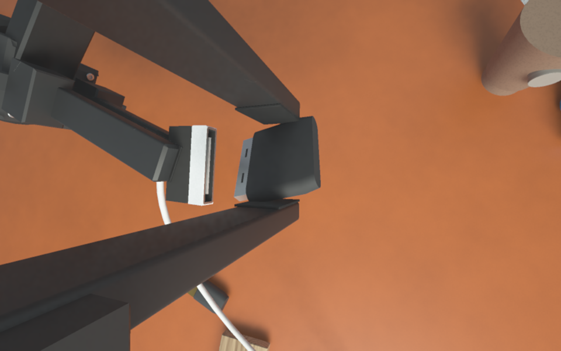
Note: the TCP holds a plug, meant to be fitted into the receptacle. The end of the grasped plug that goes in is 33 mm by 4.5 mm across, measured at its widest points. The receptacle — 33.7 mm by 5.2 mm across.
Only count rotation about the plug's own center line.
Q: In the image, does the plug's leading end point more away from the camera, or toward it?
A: away
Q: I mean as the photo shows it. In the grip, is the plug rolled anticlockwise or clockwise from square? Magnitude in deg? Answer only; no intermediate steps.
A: 31.4° clockwise
